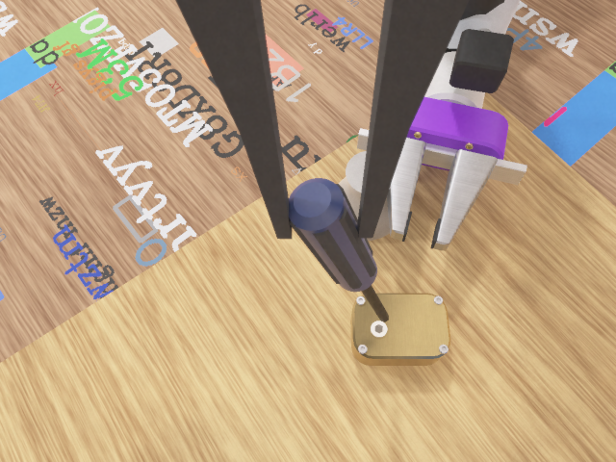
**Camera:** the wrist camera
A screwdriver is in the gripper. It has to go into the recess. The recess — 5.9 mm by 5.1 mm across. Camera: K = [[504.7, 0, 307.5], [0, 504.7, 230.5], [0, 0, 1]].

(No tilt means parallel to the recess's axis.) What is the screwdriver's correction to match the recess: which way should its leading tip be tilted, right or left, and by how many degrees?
Left, 14 degrees
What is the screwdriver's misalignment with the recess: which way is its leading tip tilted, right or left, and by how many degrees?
Right, 14 degrees
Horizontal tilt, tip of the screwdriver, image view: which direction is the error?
Right
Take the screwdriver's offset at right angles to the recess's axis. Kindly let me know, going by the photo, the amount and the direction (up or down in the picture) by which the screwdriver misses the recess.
Down, 1 mm
